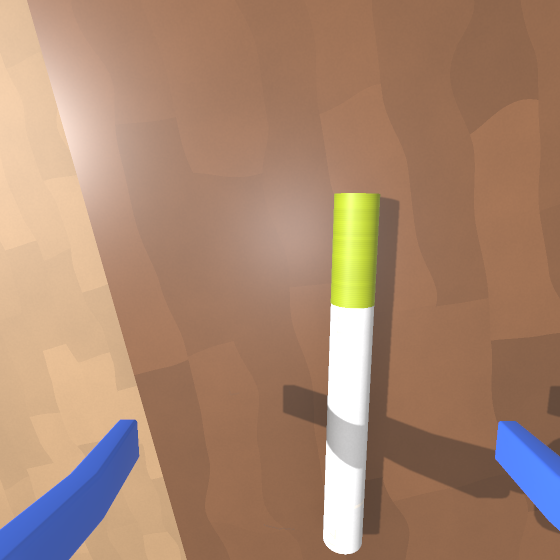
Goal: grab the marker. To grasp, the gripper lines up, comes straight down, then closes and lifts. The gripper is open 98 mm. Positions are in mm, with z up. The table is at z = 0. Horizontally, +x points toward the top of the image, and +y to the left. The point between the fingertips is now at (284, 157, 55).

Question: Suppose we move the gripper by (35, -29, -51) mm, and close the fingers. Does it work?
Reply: Yes
